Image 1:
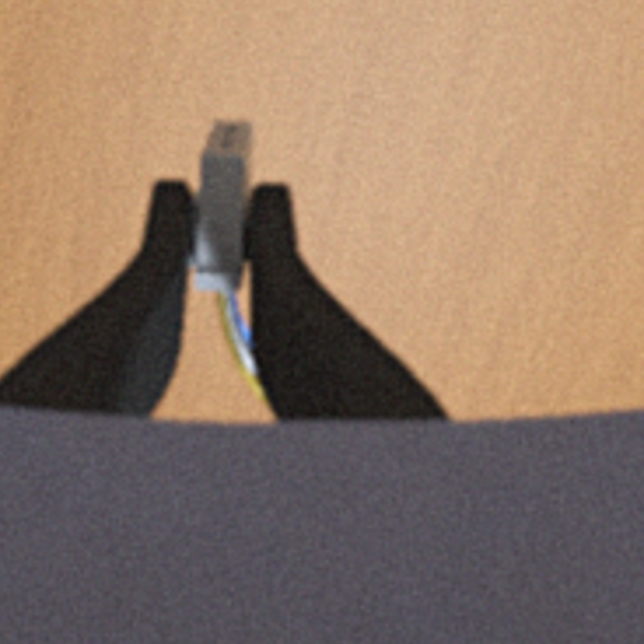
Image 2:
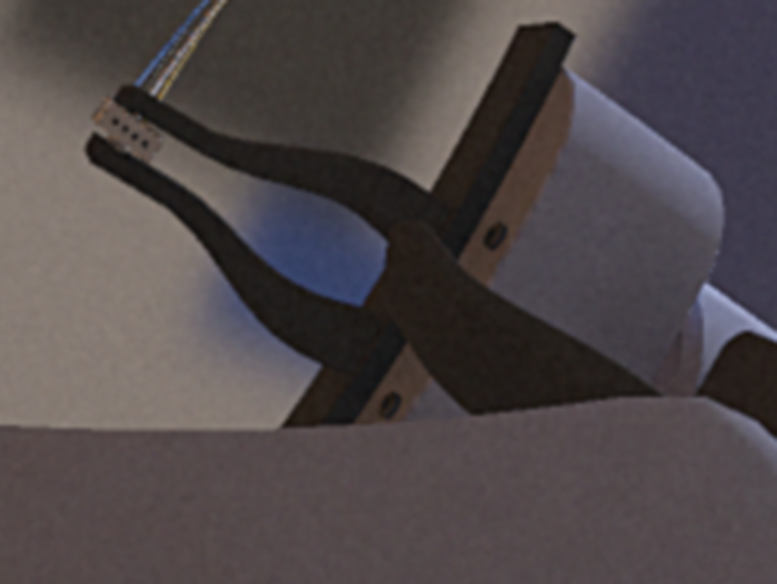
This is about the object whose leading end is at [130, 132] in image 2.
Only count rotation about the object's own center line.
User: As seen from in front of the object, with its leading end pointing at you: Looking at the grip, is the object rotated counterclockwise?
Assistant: No
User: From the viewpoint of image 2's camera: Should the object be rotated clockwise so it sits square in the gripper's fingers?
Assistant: No
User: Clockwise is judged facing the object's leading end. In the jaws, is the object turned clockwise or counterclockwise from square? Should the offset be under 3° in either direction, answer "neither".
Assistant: Clockwise
